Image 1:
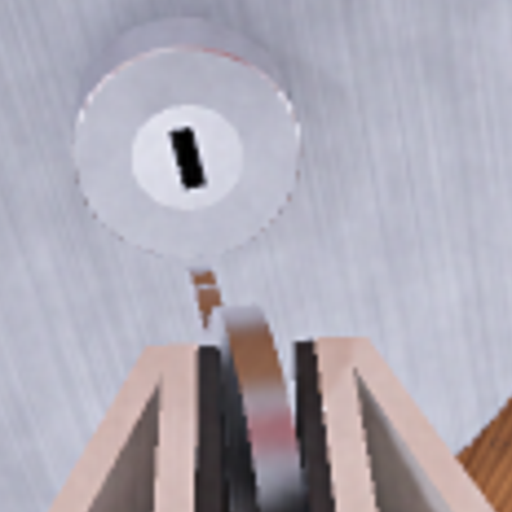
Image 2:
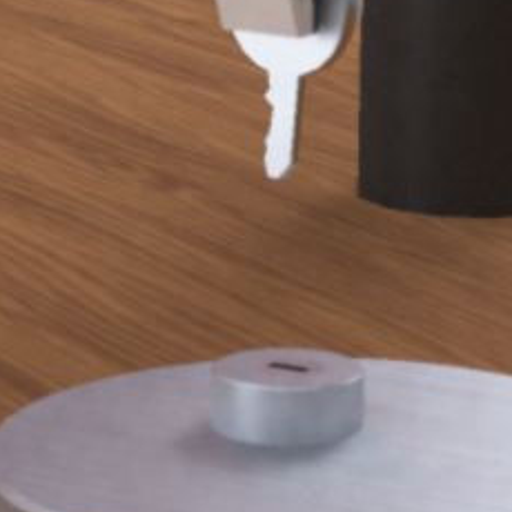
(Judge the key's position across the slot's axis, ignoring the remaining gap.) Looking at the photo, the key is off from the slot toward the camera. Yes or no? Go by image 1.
Yes
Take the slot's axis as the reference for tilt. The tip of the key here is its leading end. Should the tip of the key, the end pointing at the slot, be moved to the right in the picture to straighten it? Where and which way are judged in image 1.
Yes
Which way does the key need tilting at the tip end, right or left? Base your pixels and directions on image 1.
Right
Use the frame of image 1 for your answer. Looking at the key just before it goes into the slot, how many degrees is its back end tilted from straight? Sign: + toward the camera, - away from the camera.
-1.9°
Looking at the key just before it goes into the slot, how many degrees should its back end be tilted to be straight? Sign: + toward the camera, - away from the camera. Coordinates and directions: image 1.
+1.9°
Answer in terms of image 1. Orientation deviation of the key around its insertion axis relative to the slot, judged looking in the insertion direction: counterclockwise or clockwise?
clockwise
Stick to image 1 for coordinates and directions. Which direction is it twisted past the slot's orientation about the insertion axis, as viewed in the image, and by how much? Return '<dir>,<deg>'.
clockwise,9.7
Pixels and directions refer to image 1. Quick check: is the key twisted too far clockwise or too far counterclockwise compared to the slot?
clockwise
